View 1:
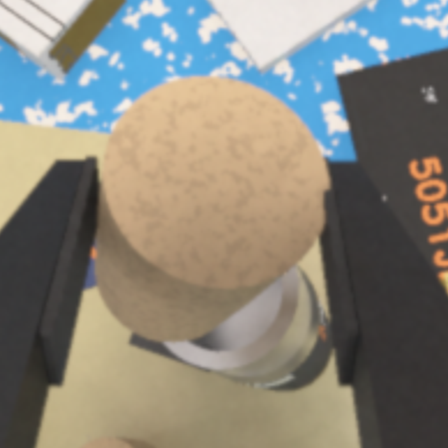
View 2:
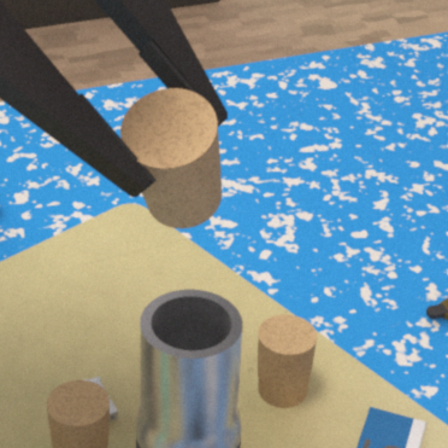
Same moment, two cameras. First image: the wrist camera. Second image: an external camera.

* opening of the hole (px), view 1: [221, 289]
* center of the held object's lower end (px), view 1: [170, 268]
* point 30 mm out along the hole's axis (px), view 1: [190, 263]
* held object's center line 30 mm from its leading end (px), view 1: [213, 189]
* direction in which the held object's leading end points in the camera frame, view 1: [-0.25, 0.39, 0.89]
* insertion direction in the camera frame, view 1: [0.14, 0.26, 0.95]
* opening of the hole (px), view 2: [191, 322]
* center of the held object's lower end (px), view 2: [183, 195]
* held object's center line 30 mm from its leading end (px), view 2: [170, 135]
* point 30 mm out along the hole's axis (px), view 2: [193, 244]
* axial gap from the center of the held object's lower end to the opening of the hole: 46.0 mm
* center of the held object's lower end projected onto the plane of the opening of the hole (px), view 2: [181, 318]
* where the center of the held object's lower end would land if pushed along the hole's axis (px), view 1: [223, 306]
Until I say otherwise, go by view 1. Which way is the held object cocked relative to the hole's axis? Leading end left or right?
left
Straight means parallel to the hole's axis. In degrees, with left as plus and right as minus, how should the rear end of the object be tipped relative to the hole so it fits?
+22°
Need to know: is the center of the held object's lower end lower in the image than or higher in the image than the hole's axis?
lower
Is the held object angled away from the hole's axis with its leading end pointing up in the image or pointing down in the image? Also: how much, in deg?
down, 8°
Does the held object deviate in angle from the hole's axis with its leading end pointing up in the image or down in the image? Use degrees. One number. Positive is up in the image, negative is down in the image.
-8
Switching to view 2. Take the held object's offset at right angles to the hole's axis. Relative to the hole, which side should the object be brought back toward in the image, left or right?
Right
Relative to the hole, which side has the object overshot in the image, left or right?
Left
